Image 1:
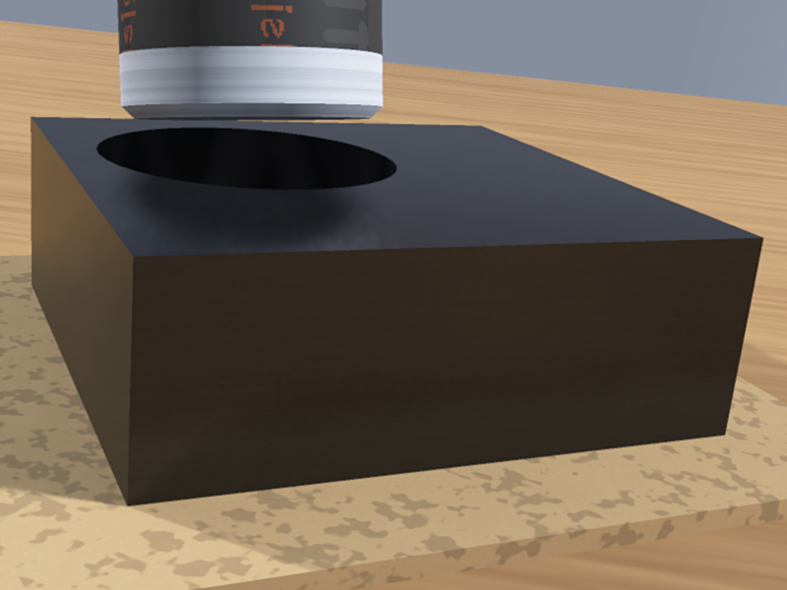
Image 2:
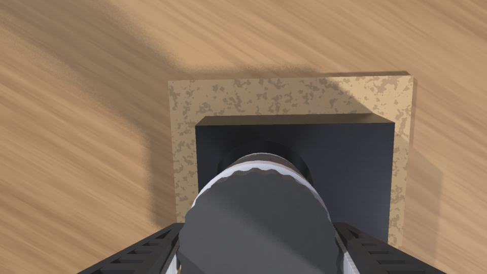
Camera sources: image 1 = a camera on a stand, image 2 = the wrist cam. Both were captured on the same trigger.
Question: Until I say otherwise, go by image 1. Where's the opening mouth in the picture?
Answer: [249, 155]
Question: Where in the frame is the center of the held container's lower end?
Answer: [254, 118]
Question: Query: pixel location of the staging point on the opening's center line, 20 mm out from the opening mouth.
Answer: [255, 37]
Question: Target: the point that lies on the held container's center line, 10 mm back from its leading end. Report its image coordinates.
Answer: [252, 59]
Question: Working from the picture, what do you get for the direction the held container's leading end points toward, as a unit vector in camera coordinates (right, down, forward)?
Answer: [0.00, 0.99, 0.13]
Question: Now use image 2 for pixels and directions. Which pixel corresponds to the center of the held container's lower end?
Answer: [262, 197]
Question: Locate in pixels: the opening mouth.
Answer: [261, 190]
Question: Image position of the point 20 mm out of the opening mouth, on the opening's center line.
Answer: [262, 206]
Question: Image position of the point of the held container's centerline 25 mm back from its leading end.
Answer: [261, 208]
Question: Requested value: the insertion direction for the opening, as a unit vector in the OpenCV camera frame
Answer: [0.05, -0.20, 0.98]
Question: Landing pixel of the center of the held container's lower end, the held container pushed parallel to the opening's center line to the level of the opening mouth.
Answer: [262, 193]
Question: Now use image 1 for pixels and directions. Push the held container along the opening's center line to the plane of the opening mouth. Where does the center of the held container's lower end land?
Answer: [251, 156]
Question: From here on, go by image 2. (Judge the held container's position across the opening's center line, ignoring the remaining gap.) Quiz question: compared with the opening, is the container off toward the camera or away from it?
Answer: Away from it
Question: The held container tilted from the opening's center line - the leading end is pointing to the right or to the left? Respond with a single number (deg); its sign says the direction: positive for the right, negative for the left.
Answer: 1
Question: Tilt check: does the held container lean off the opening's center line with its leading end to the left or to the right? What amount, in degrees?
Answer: 1° right
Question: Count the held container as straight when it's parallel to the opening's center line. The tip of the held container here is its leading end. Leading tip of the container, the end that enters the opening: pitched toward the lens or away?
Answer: Away
